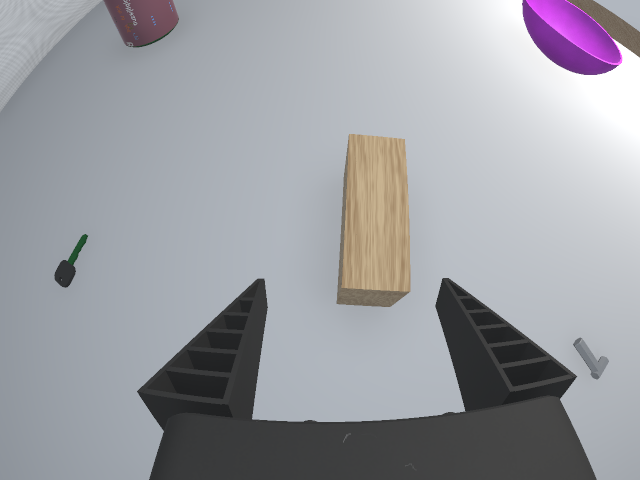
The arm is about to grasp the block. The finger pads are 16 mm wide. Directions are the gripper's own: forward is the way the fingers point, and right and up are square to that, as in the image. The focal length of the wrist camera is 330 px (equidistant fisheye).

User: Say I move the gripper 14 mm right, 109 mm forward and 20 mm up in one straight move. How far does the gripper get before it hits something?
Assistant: About 96 mm

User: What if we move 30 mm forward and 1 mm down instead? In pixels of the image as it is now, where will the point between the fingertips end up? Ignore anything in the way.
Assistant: (349, 258)

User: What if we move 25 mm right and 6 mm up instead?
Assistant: (413, 282)
